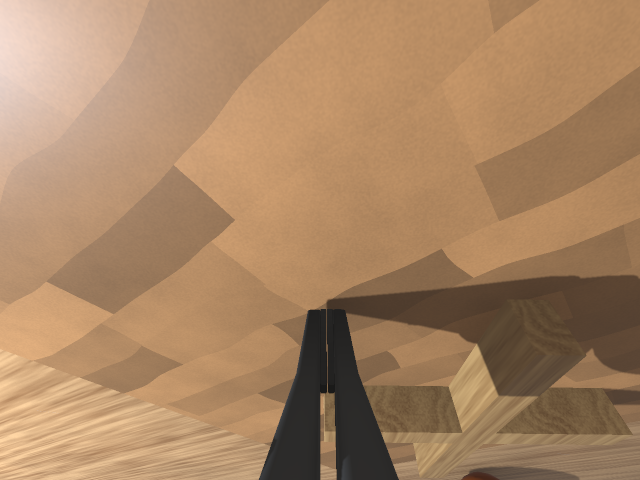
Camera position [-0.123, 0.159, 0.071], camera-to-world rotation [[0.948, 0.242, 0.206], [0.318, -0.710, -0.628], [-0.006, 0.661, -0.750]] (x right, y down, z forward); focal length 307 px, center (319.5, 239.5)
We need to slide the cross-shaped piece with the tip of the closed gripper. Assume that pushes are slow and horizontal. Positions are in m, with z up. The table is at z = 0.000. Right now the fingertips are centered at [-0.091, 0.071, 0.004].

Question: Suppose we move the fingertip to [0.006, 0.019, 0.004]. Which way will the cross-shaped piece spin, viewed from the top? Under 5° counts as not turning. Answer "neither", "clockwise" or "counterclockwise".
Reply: neither
